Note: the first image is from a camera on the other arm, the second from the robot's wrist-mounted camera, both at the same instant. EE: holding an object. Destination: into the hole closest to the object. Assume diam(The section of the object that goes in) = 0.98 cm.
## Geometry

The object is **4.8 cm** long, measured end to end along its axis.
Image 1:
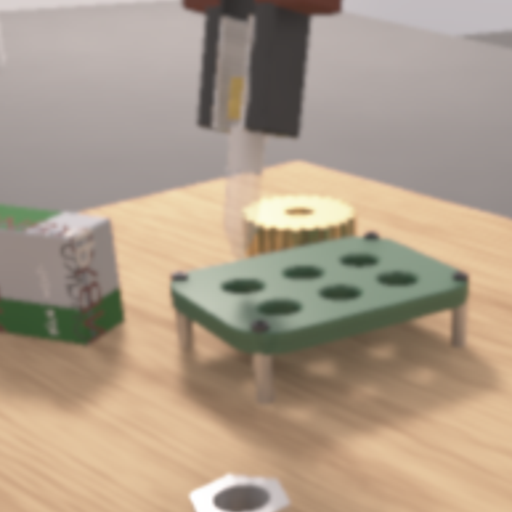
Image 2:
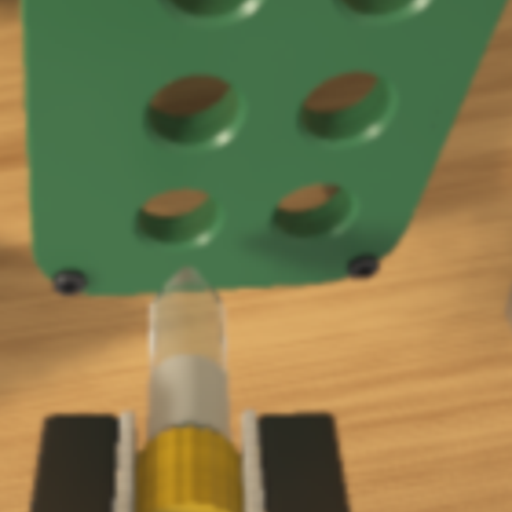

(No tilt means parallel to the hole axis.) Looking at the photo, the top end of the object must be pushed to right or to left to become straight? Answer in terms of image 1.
left
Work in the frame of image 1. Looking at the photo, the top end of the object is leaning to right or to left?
right
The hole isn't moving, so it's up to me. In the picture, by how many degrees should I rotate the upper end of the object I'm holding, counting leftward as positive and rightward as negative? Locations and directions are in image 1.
10°
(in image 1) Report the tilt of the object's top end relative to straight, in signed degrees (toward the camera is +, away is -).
-16°
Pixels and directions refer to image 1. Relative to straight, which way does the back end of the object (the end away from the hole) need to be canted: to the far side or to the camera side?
Camera side
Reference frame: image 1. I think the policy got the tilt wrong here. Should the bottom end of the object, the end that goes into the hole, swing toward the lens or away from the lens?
away
